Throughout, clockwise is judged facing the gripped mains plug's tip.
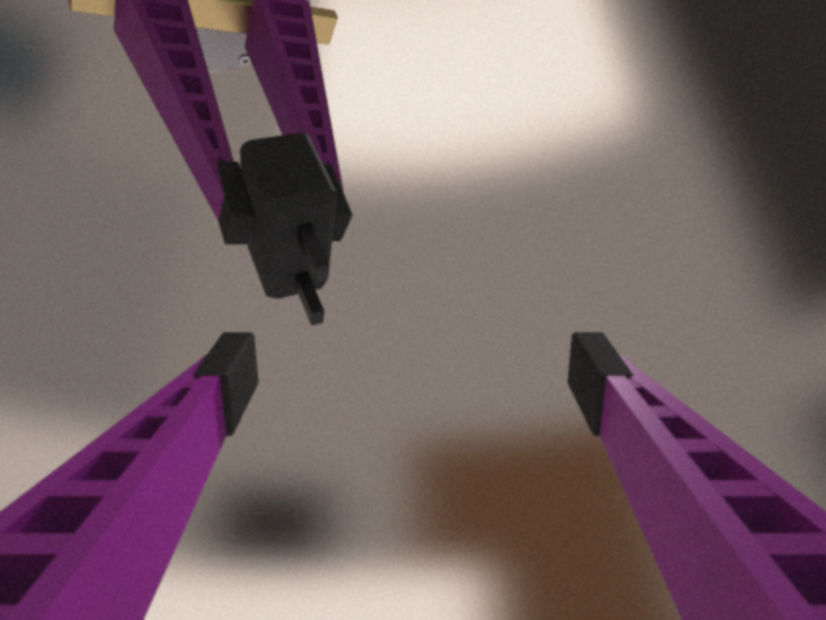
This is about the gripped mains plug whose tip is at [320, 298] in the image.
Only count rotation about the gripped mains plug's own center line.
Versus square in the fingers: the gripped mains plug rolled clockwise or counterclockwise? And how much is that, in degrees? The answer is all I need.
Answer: counterclockwise, 12°
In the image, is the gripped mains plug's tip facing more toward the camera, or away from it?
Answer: toward
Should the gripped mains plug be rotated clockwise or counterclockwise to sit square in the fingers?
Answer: clockwise
